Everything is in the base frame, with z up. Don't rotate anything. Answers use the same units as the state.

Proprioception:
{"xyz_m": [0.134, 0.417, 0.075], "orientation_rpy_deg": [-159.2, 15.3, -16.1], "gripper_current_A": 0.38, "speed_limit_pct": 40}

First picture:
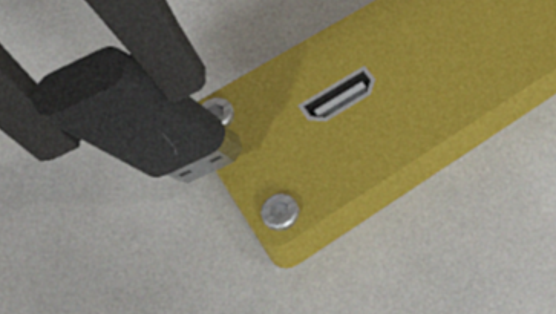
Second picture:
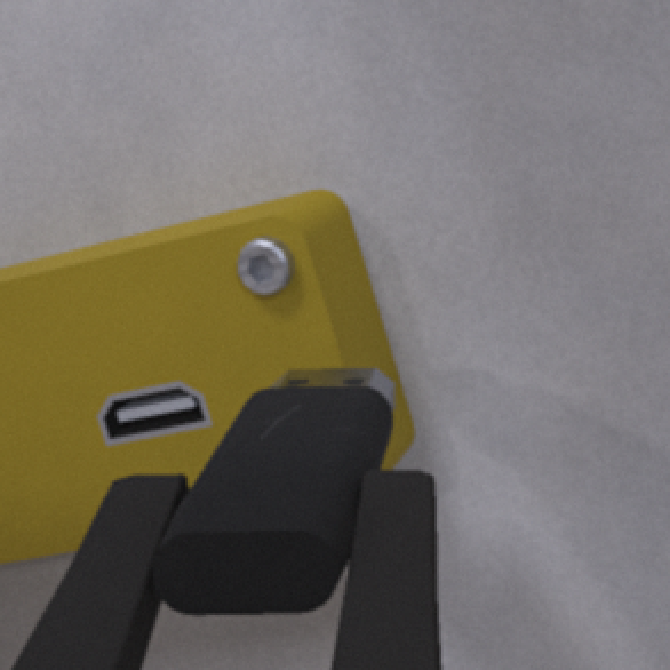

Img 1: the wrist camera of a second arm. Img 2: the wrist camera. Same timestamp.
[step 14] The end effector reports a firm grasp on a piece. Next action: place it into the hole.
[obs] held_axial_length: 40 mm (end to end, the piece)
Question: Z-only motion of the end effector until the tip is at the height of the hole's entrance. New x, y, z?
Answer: [0.134, 0.417, 0.071]
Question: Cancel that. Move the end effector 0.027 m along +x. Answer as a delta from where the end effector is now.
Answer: [0.027, 0.000, 0.000]
